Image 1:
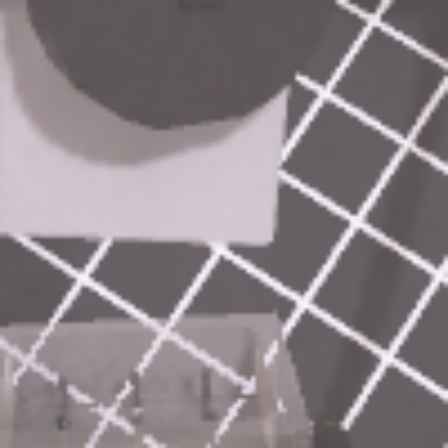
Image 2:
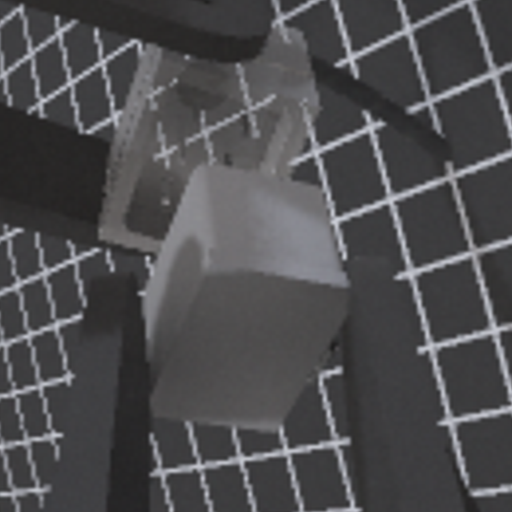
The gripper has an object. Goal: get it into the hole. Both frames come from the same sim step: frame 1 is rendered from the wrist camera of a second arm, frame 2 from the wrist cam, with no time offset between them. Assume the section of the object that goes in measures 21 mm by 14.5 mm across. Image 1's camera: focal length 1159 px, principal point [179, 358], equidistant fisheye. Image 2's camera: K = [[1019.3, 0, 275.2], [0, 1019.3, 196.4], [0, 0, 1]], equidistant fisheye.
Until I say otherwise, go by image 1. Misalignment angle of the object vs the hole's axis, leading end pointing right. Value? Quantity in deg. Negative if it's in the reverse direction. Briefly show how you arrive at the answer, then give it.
Leading end at [128, 213]
10 mm back along its center line: [136, 86]
If it were straight, that would be at [122, 89]
The difference has a component of 13.8 px right
At about 13.39 px/mm, that's 13.8 / 13.39 = 1.0 mm
Its rear end leans asin(1.0 / 10) = 6° that way, so its leading end points left
Answer: -6
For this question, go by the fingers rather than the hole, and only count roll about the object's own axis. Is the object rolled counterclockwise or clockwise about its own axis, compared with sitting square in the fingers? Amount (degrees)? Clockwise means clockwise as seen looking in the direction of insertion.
22° clockwise
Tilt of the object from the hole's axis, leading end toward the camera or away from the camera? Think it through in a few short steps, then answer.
If it were straight, the object would be seen about 67° from end-on
It's seen about 74° from end-on
Its rear end leans 74 - 67 = 7° away from the camera, so its leading end points toward the camera
Answer: Toward
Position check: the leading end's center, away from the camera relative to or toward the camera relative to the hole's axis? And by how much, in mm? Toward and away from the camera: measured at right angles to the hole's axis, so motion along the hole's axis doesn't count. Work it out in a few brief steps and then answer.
Image 1: leading end at [128, 213], hole at [134, 375]
Image 2: leading end at [230, 244], hole at [205, 175]
Let g be the gap along the axis, d the offset away from image 1's camera, and s the offset to the right in image 1
s ≈ 0.1 mm
In image 1 it looks 12.6 mm out along the axis: 0.86 g + 0.51 d = 12.6
In image 2 it looks 2.6 mm across the axis (right is positive): 0.94 d - 0.34 s = 2.6
Solving: g = 13.0 mm, d = 2.8 mm
Answer: 2.8 mm away
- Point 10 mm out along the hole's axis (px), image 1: [128, 263]
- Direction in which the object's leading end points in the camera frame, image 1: [-0.07, 0.92, 0.39]
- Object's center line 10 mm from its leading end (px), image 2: [239, 311]
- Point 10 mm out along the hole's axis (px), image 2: [205, 222]
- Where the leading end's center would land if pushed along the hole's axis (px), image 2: [226, 182]
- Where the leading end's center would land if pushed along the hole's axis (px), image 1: [135, 358]
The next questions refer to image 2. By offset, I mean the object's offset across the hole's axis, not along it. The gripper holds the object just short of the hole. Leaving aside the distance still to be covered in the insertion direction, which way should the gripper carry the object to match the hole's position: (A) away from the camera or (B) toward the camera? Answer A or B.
B
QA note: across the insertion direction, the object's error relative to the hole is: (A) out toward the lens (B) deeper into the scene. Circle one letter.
B
